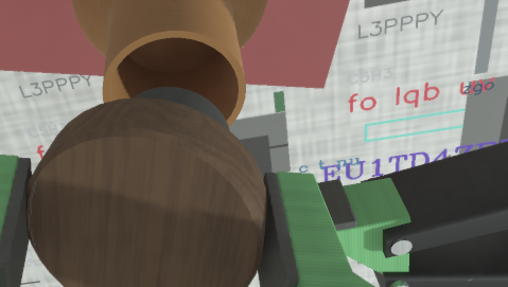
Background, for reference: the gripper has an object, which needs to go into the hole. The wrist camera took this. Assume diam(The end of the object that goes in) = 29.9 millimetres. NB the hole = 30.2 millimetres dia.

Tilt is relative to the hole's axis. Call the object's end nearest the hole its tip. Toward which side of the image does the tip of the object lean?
Right
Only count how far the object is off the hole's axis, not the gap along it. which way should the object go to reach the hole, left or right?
right
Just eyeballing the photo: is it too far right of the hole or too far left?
It's too far left.
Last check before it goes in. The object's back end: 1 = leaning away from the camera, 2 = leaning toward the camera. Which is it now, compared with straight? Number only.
2
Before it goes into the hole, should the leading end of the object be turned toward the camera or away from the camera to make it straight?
toward
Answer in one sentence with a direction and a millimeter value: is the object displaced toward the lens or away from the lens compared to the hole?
It is displaced 1.5 mm toward the lens.
